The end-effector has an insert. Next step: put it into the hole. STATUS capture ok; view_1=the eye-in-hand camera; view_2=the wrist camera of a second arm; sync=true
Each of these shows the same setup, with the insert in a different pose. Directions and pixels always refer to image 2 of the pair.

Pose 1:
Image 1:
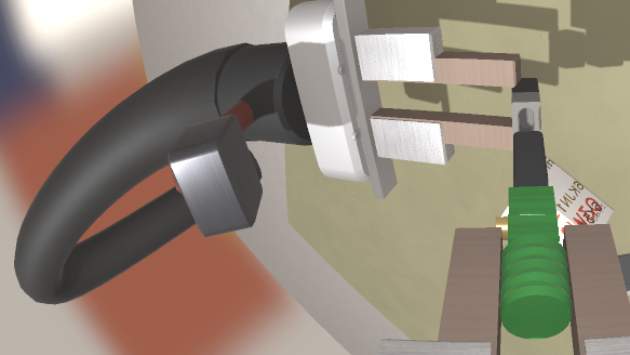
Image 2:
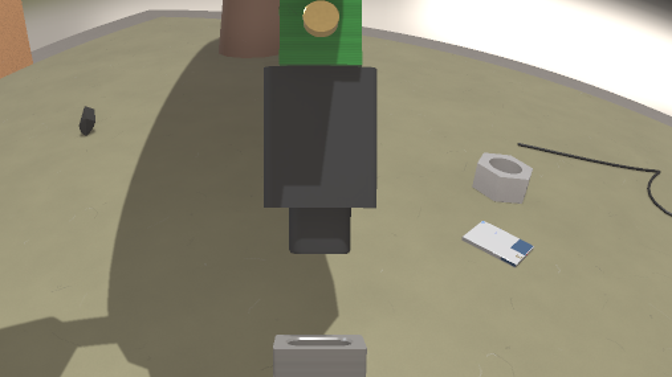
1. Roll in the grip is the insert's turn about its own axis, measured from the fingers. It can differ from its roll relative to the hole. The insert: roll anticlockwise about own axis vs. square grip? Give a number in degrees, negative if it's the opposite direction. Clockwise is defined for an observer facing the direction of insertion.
0
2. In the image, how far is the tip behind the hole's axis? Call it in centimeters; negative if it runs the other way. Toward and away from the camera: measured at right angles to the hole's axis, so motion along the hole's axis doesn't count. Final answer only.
0.00
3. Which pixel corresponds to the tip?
(319, 252)

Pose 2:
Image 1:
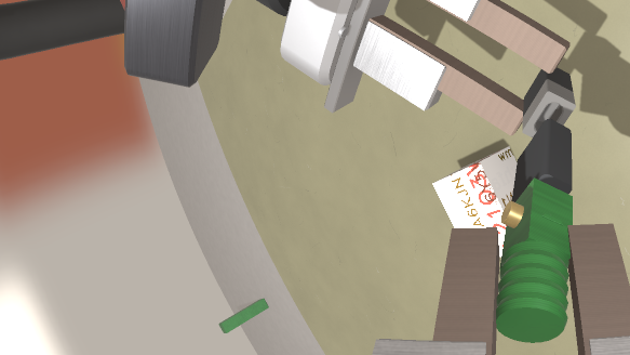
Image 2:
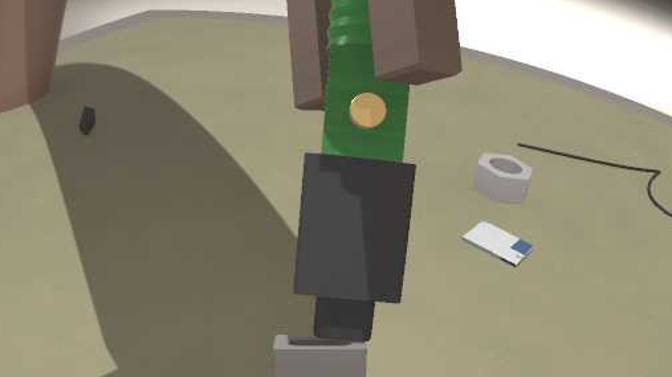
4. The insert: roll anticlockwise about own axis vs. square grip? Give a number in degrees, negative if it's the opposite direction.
-30
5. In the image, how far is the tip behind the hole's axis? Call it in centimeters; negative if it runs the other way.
0.12
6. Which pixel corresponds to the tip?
(341, 337)

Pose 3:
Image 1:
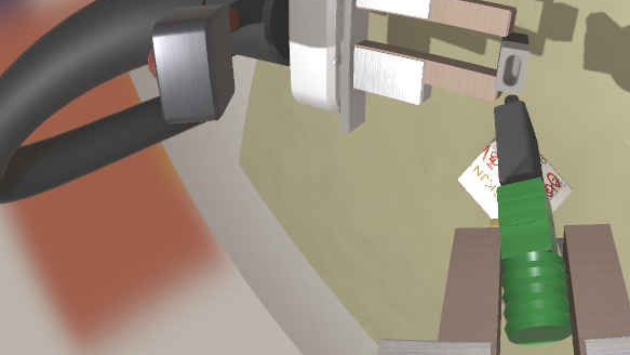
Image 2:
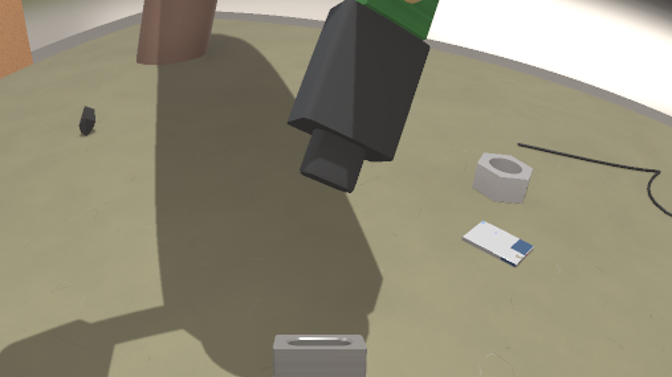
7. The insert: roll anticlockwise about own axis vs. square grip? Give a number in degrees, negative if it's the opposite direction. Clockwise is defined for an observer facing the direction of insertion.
13
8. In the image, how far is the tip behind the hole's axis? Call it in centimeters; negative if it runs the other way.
0.10
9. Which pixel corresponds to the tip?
(326, 182)

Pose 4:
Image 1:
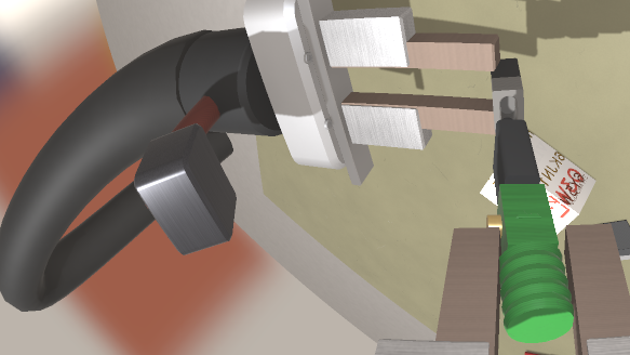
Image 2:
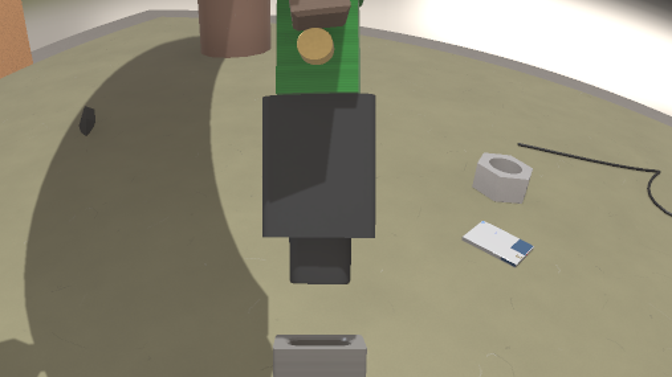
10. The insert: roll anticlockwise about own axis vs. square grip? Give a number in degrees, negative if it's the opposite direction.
-7
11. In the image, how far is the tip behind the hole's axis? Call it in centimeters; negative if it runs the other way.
-0.17
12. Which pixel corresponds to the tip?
(319, 282)

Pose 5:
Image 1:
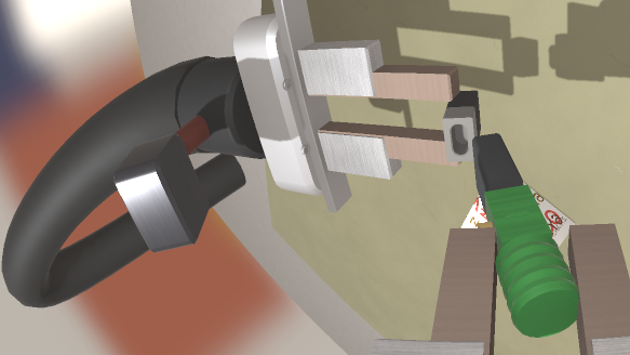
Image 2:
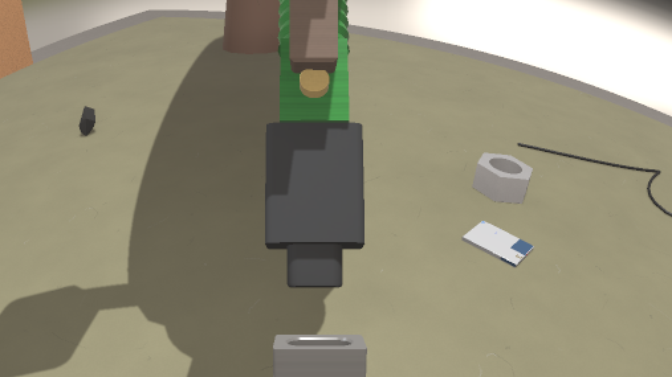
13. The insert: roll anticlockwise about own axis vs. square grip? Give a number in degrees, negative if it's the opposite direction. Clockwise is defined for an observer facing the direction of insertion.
0
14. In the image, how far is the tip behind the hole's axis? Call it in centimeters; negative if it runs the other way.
0.93
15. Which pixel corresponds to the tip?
(314, 286)

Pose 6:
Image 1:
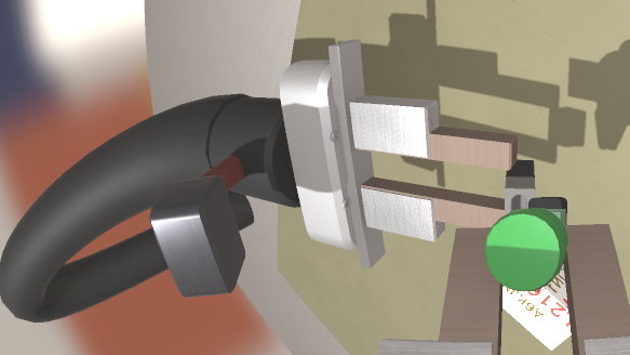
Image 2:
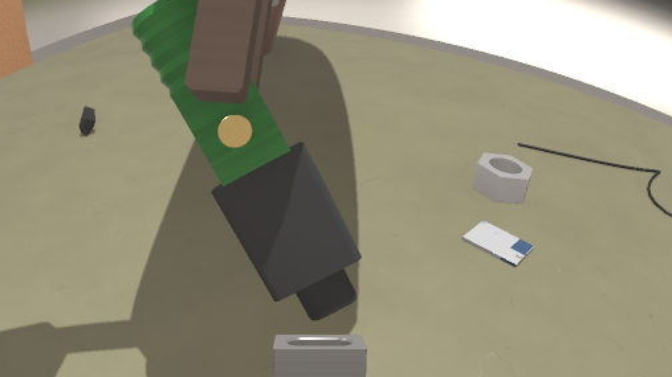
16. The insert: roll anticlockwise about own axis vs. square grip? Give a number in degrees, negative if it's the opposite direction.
-3
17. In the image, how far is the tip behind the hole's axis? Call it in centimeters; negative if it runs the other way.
1.32
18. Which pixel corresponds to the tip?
(334, 308)
